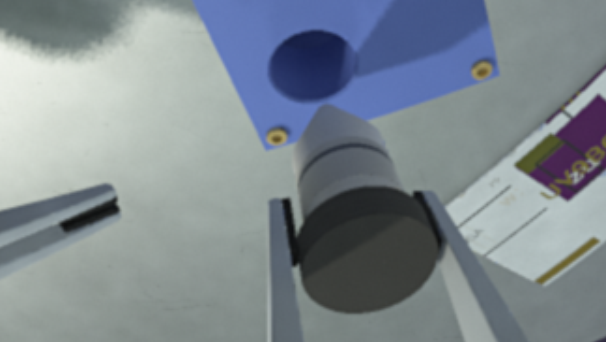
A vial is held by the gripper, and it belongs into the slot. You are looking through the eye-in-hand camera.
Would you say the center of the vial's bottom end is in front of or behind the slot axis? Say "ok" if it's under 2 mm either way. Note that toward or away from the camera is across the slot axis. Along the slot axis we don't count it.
behind
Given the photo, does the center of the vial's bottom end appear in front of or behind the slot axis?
behind
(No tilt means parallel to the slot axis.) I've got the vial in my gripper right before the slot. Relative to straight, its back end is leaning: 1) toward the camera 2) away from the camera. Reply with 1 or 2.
1
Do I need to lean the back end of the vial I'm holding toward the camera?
No.
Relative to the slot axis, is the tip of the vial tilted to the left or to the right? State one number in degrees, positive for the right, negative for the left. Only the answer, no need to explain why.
-4
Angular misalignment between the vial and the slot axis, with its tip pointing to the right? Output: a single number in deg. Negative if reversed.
-4
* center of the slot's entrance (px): (313, 67)
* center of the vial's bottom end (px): (326, 113)
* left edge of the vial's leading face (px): (316, 115)
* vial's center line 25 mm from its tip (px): (340, 162)
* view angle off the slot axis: 37 deg
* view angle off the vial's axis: 32 deg
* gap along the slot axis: 12 mm
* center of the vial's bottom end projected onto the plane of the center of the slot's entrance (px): (322, 88)
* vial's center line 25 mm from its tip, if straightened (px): (335, 174)
